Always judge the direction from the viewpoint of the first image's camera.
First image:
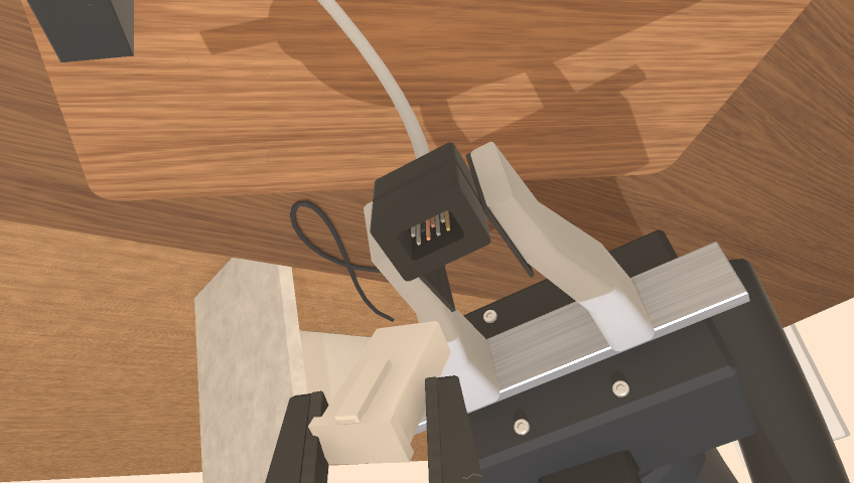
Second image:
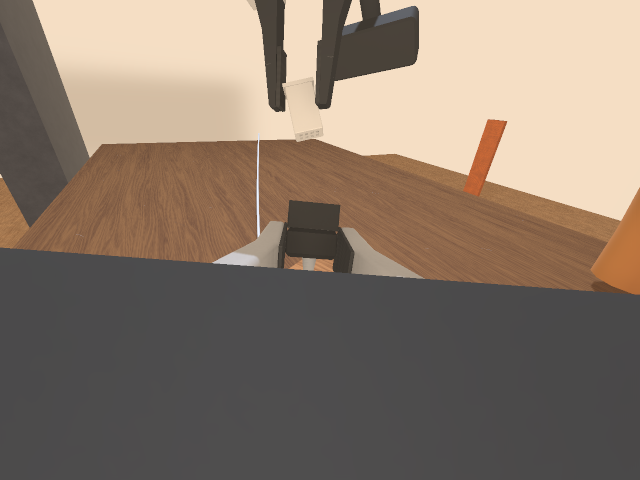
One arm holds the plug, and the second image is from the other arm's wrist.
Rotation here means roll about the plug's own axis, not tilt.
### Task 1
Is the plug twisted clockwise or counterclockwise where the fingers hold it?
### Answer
Counterclockwise
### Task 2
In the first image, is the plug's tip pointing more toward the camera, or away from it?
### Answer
Away
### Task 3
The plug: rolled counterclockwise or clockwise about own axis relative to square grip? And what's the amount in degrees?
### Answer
12° counterclockwise
